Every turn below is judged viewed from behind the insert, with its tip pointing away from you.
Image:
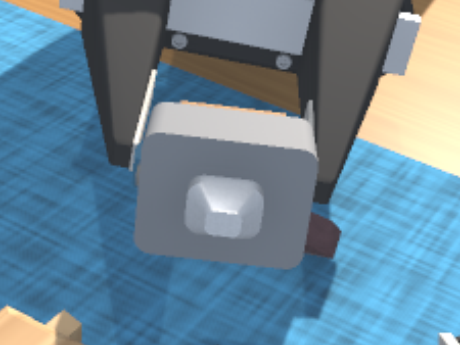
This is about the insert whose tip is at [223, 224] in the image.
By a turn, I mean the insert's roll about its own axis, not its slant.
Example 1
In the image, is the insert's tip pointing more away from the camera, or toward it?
toward

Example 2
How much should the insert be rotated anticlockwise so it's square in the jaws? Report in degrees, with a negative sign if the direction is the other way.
4
